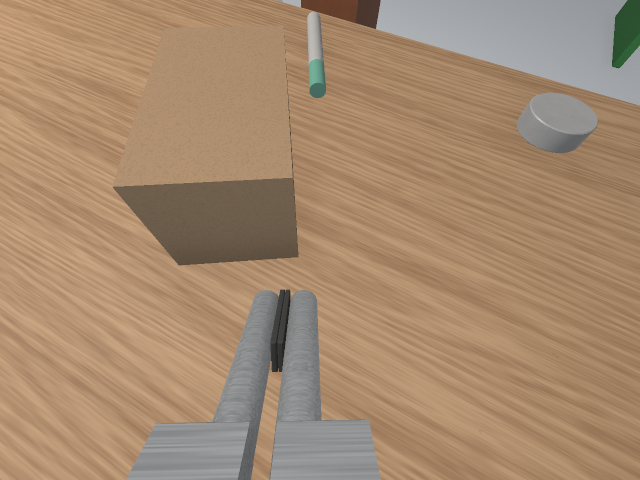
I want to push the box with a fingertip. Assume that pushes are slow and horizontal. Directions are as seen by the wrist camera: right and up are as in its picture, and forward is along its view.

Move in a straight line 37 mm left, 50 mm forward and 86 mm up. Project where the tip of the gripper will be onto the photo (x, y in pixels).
(234, 143)

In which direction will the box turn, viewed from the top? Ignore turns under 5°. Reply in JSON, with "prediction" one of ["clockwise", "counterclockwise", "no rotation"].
{"prediction": "no rotation"}
